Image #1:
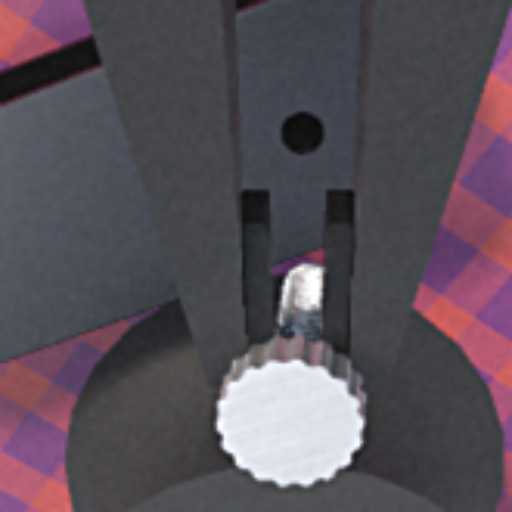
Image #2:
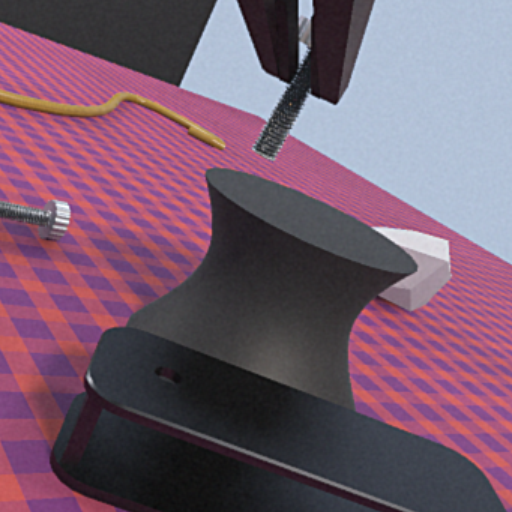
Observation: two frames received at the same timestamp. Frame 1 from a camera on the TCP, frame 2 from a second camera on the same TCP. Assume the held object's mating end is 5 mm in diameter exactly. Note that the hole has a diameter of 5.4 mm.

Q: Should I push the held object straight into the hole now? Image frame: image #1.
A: No. Swing the held object's back end 5° right, pivoting on its tip. Shift the held object 0.17 cm to the far side. Then slide it straight in.
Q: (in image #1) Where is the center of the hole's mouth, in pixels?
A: (302, 133)
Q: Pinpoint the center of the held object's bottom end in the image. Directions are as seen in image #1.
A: (310, 286)
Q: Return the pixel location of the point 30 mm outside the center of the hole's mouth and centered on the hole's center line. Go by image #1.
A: (305, 237)
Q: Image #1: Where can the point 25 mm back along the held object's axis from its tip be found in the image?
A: (289, 423)
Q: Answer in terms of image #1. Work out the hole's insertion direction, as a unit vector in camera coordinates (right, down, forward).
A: [-0.01, -0.53, 0.85]
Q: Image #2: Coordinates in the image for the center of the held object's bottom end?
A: (262, 154)
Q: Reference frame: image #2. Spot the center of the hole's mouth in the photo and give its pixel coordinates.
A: (168, 374)
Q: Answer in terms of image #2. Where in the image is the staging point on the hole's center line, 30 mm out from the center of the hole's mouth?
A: (233, 229)
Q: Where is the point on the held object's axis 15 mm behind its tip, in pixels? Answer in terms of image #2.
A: (302, 81)
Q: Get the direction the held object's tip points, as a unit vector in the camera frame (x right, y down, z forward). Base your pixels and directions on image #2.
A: [-0.48, 0.87, 0.08]
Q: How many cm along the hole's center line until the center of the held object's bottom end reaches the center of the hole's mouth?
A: 4.50 cm
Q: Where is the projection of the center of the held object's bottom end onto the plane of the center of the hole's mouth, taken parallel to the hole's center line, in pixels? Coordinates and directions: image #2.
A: (163, 377)
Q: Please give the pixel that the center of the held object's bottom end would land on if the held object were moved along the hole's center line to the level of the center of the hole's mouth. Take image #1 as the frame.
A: (304, 119)
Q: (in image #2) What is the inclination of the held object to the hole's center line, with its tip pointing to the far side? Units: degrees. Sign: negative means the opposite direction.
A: 1
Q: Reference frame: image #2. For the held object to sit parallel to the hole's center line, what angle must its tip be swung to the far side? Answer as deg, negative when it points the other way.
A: -1
